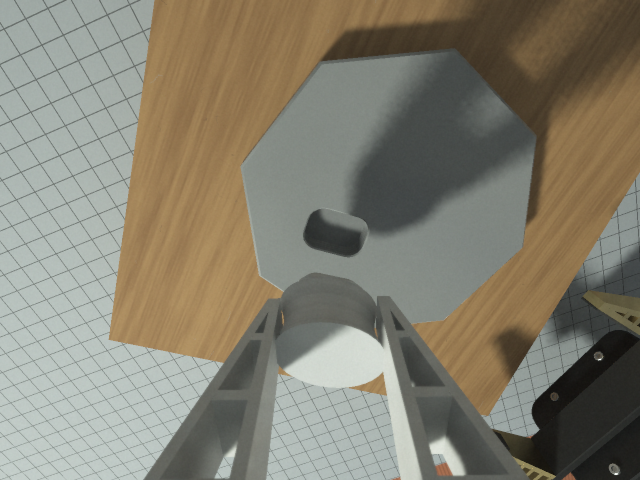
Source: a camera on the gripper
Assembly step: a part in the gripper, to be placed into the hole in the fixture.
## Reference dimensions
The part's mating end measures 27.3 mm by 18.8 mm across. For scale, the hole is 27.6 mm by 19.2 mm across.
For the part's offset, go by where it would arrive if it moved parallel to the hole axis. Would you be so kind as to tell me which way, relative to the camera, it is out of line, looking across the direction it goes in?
Away from the camera

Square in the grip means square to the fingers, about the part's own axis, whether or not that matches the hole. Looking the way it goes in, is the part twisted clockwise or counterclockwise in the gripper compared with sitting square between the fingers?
It's twisted clockwise in the gripper.

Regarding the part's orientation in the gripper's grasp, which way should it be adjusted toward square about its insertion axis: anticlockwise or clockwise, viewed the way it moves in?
Anticlockwise

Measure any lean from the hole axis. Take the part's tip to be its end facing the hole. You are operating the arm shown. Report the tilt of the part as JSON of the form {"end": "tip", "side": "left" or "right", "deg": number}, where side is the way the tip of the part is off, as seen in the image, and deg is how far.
{"end": "tip", "side": "right", "deg": 4}

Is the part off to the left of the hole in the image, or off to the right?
It's off to the left.

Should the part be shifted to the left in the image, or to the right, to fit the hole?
It should be shifted to the right.

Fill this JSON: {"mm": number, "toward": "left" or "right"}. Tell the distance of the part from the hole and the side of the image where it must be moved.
{"mm": 8.1, "toward": "right"}

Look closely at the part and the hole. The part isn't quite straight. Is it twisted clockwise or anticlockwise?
anticlockwise

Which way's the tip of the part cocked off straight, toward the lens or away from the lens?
Toward

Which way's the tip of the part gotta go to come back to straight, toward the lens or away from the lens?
Away

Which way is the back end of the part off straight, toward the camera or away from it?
Away from the camera, by 3°.
